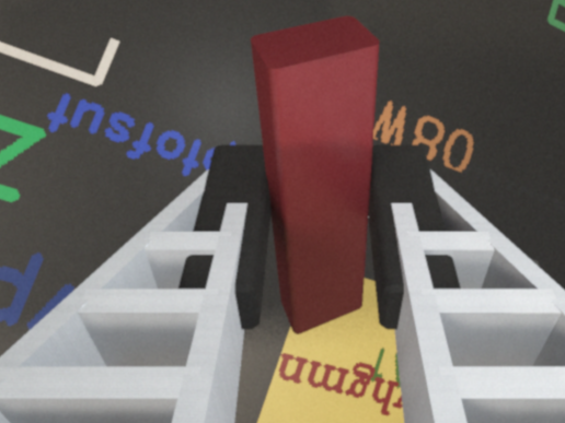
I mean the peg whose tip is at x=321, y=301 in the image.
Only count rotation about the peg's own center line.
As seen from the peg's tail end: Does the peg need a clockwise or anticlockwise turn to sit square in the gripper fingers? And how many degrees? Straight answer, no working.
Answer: clockwise, 23 degrees

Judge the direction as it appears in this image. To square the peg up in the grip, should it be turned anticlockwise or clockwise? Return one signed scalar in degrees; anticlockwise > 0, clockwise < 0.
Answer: -23

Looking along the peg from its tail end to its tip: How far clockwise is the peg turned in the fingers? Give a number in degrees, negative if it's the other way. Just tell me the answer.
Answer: -23
